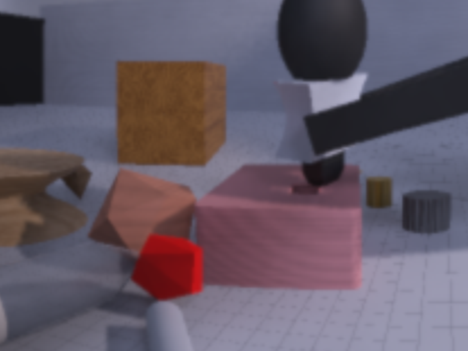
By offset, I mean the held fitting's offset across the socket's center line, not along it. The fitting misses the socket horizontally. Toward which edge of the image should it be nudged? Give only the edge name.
left

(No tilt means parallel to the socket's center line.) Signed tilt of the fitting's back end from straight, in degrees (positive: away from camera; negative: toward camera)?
-6°

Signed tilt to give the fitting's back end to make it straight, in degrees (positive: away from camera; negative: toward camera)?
+6°
